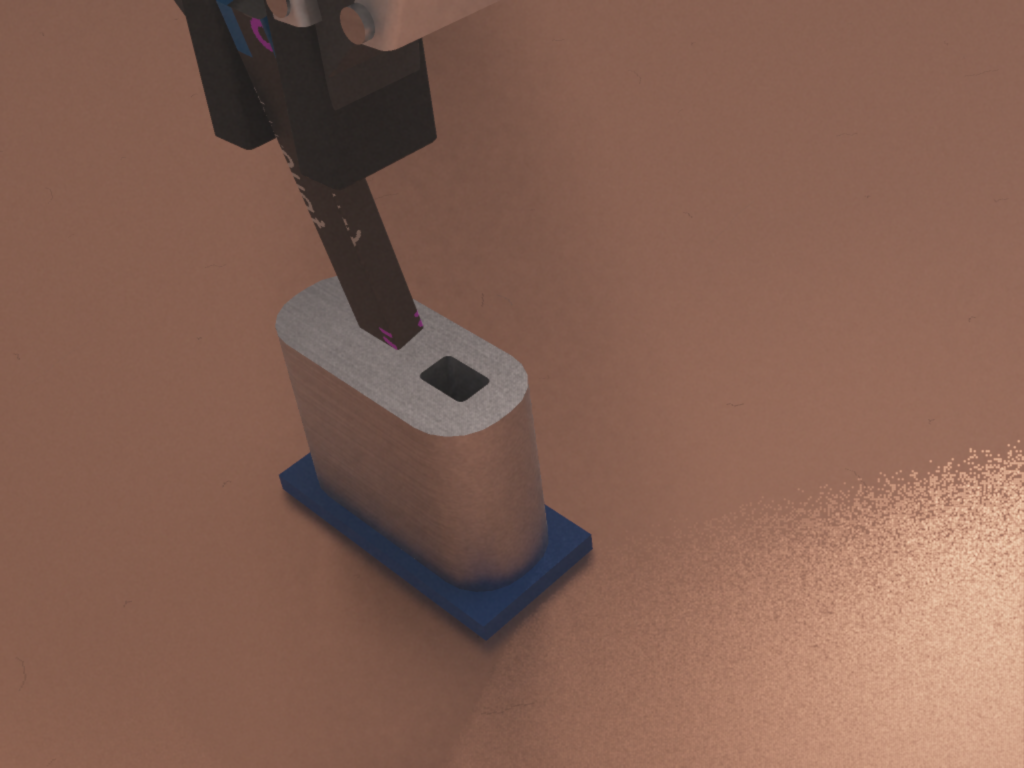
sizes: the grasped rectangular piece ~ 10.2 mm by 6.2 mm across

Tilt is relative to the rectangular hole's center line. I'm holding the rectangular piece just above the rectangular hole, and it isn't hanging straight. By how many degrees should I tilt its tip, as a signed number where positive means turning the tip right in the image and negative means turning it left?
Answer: -8°

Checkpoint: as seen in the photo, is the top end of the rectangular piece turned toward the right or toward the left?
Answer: left

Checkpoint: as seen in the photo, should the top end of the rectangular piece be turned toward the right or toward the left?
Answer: right

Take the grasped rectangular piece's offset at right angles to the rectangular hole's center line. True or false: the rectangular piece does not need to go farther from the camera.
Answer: False

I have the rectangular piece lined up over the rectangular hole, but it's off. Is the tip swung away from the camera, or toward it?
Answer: Away from the camera.

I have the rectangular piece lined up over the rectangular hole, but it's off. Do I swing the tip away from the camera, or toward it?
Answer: Toward the camera.

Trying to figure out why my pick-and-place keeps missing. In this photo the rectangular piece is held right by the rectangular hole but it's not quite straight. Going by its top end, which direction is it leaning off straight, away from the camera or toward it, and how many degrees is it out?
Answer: Toward the camera, 5°

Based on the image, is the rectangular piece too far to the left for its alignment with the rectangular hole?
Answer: Yes

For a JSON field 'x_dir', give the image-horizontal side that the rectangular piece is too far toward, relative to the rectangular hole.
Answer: left

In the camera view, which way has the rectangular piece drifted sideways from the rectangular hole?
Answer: To the left
